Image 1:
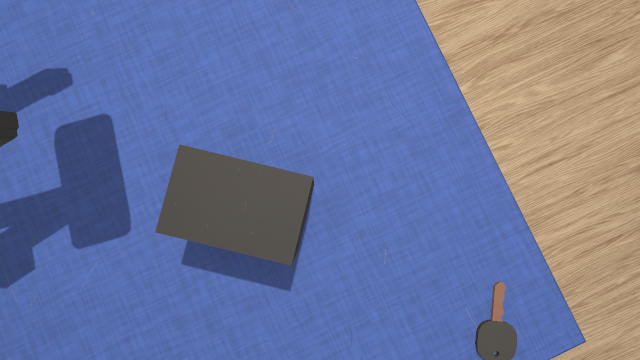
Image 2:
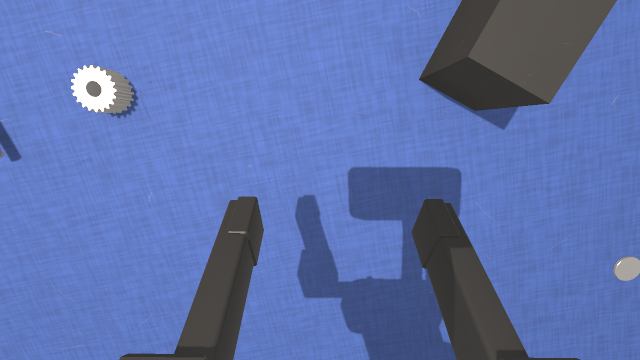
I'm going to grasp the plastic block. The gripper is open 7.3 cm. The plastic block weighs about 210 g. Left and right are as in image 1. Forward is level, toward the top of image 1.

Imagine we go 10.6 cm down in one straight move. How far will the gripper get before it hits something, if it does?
About 7.8 cm
